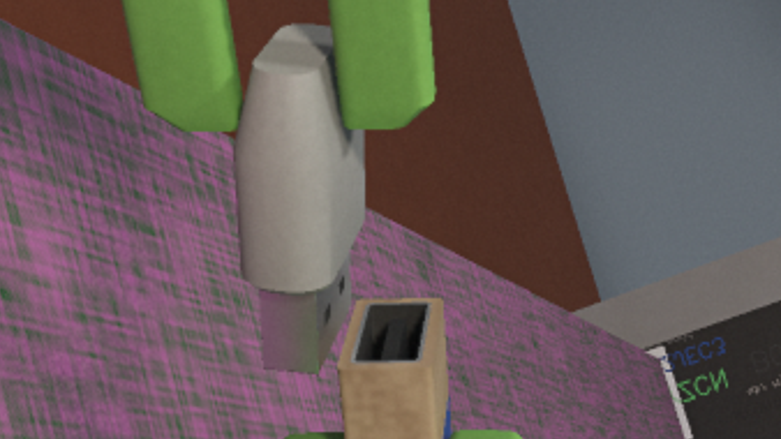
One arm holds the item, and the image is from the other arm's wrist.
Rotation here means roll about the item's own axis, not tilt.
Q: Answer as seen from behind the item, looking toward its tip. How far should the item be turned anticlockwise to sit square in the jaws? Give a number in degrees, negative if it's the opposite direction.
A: 7
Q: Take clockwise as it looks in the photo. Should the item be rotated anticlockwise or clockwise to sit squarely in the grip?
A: Anticlockwise
